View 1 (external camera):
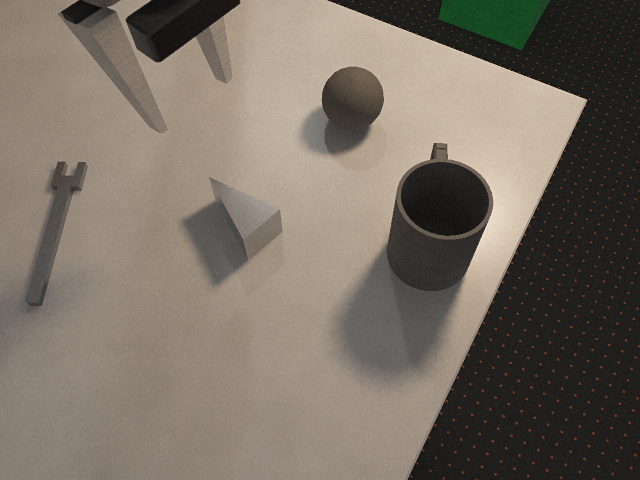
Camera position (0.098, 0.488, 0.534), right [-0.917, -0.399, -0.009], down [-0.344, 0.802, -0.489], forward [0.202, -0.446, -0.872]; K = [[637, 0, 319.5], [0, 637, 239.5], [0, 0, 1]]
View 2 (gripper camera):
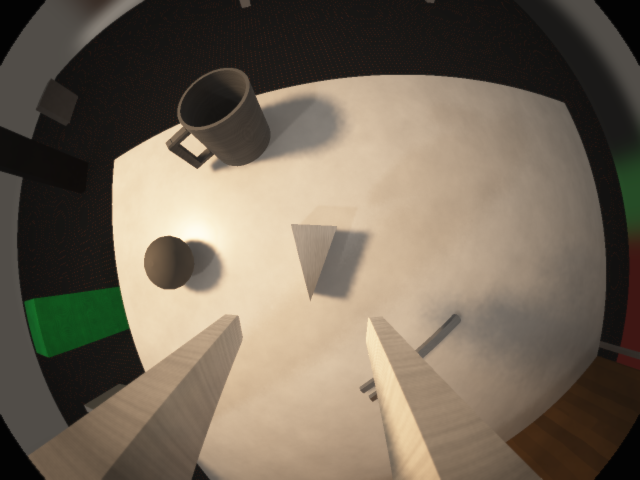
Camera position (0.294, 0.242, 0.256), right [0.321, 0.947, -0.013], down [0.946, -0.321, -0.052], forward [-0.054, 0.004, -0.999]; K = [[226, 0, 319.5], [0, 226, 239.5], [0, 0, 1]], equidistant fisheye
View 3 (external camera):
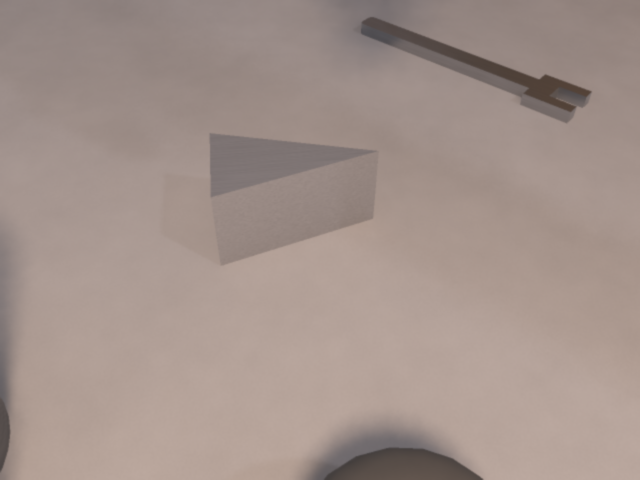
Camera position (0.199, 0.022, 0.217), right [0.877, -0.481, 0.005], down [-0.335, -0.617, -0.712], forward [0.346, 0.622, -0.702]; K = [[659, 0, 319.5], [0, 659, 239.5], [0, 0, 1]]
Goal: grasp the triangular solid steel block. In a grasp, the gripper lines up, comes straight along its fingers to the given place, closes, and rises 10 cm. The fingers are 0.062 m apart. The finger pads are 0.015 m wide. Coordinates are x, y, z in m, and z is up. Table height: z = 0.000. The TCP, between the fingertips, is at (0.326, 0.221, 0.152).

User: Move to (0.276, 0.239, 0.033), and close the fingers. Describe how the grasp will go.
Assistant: It's held firmly, and lifts cleanly.

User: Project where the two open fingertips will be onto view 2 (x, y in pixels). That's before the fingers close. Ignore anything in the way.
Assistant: (283, 236) and (345, 236)

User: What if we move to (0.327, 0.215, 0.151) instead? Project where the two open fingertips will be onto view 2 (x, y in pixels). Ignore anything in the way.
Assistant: (232, 330) and (355, 334)

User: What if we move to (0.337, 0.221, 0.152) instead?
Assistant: (248, 345) and (372, 346)

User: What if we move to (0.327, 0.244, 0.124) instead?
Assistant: (291, 303) and (393, 301)

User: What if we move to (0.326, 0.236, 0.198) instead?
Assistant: (234, 360) and (439, 355)

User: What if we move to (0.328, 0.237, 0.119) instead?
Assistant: (284, 306) and (382, 305)

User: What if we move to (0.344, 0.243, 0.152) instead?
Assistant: (294, 347) and (416, 341)

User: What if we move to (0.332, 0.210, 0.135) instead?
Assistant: (239, 330) and (346, 333)

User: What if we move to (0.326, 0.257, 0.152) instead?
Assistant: (310, 307) and (433, 301)
